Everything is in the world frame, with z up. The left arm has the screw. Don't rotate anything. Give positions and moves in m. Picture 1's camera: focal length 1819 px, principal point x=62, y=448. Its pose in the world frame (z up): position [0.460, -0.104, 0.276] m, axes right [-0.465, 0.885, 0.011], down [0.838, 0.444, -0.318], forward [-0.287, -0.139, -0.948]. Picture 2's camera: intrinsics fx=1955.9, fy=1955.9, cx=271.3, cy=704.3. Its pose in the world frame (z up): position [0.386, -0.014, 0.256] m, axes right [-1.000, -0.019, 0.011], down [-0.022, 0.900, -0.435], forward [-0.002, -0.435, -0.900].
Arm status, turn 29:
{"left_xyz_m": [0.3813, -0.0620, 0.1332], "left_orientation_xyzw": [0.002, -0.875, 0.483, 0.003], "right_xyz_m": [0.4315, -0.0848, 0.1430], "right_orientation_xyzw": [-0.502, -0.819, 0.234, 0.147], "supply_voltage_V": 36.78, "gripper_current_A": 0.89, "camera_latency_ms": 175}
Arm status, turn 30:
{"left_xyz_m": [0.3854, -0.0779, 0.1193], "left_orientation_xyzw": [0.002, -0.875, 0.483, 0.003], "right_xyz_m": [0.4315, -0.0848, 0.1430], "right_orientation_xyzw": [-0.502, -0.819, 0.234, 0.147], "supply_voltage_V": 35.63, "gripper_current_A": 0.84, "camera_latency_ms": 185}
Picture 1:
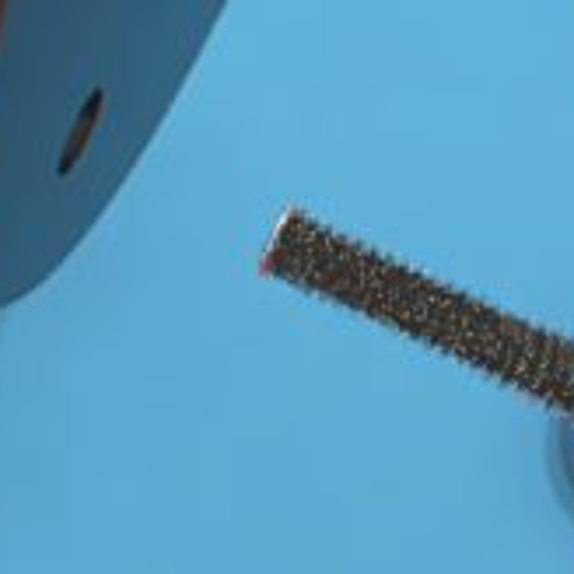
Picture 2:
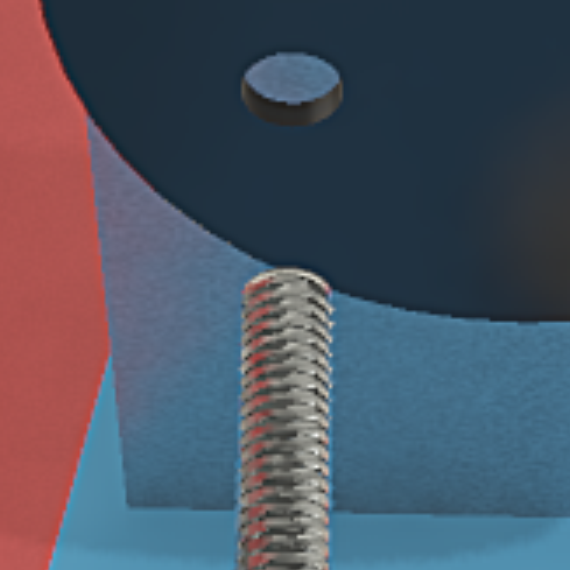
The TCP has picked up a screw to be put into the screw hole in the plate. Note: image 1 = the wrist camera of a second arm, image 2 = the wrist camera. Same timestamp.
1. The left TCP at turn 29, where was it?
[0.3813, -0.0620, 0.1332]
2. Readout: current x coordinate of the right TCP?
0.4315 m
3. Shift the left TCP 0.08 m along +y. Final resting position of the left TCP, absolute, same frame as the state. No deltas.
[0.3854, 0.0021, 0.1193]
